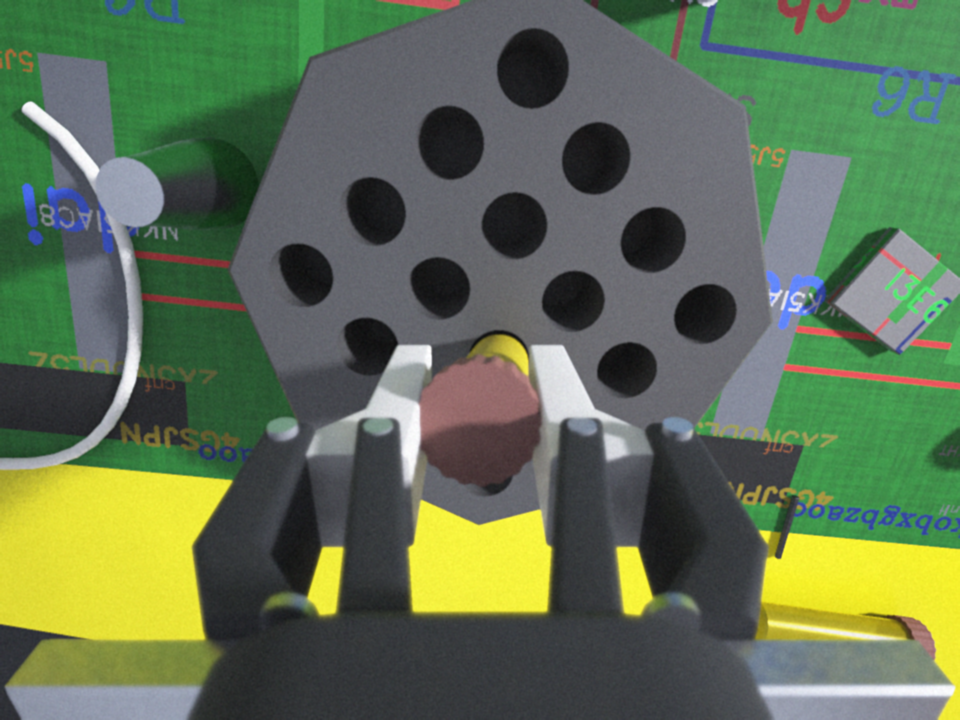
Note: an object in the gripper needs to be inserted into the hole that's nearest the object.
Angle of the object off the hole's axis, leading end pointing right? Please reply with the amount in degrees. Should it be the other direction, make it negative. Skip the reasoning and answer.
4

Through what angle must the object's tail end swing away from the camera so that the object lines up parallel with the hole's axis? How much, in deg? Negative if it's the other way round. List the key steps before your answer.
Leading end at x=499, y=363
50 mm back along its center line: x=488, y=393
If it were straight, that would be at x=507, y=436
The difference has a component of 42.9 px toward the camera
At about 3.9 px/mm, that's 42.9 / 3.9 = 11.0 mm
Its tail end leans asin(11.0 / 50) = 13° that way, so its leading end points away from the camera
Answer: 13
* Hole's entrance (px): x=498, y=359
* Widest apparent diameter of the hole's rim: 61 px
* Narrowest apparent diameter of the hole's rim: 57 px
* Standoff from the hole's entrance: 4.0 mm
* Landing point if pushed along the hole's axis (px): x=498, y=359
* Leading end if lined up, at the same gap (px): x=499, y=363
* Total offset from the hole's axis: 0.1 mm
